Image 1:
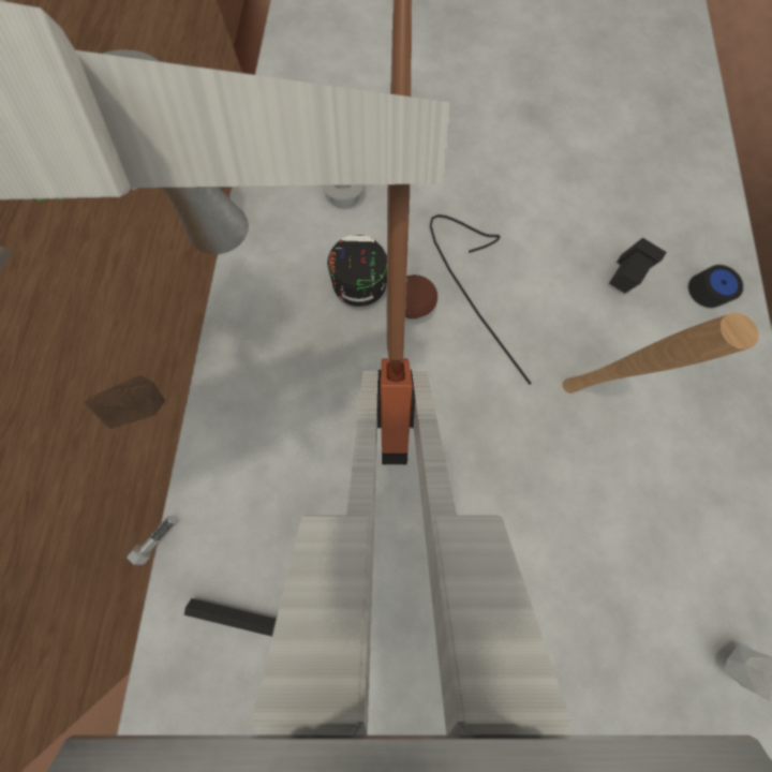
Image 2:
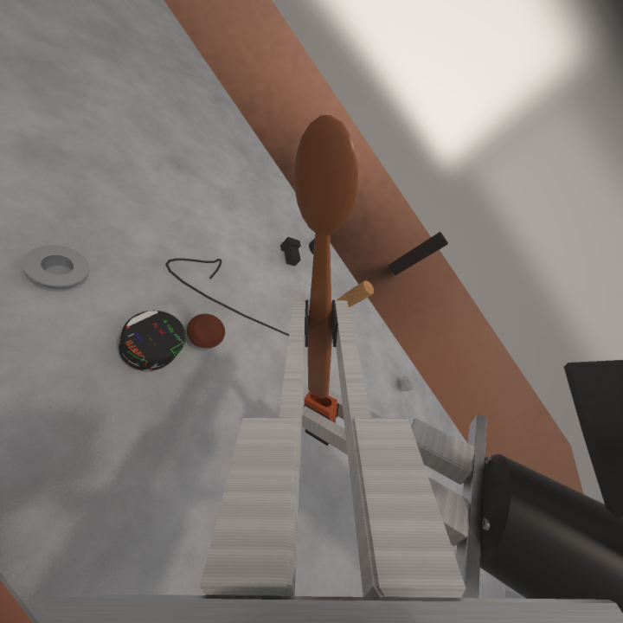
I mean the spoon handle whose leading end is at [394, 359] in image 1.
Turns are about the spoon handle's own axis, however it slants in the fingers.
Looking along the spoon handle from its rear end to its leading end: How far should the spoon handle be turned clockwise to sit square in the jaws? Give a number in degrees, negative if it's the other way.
-28

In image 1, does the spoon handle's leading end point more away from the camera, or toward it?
Away

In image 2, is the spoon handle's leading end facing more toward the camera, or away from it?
Away
